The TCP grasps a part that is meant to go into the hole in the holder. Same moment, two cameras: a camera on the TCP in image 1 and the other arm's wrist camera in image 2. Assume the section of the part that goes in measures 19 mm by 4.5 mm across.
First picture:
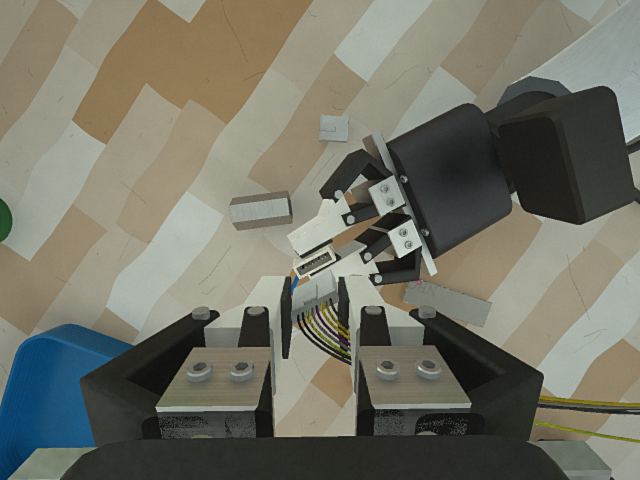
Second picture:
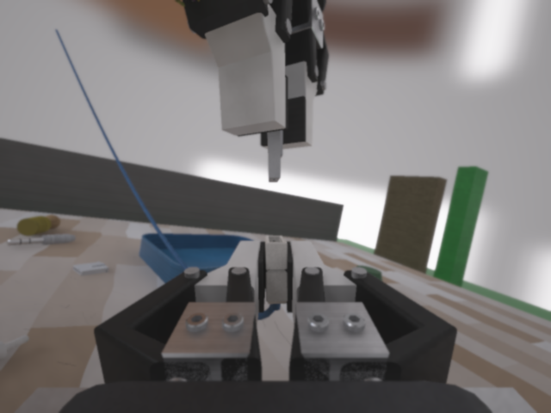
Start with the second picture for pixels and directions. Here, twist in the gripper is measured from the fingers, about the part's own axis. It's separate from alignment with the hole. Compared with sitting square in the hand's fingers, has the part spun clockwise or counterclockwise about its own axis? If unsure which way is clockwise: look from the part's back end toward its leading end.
Counterclockwise

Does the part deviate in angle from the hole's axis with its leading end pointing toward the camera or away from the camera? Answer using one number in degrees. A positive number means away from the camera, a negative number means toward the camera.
0

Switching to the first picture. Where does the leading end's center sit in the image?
[314, 283]

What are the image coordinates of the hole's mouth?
[314, 263]

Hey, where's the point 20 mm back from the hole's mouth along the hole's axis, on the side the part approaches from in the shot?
[314, 278]

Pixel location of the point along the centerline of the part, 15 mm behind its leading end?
[314, 298]

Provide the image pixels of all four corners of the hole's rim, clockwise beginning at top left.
[295, 268], [327, 251], [332, 259], [300, 276]

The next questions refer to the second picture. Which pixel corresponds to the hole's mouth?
[274, 238]

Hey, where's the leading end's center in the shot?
[273, 180]

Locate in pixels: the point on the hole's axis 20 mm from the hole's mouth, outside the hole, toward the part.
[274, 192]

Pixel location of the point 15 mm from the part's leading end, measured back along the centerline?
[273, 145]

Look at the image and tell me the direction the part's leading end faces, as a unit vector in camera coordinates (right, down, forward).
[0.01, 1.00, 0.00]

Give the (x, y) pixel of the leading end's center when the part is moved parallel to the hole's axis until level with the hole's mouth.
[274, 238]

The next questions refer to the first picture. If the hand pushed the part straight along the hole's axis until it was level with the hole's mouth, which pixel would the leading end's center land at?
[314, 264]
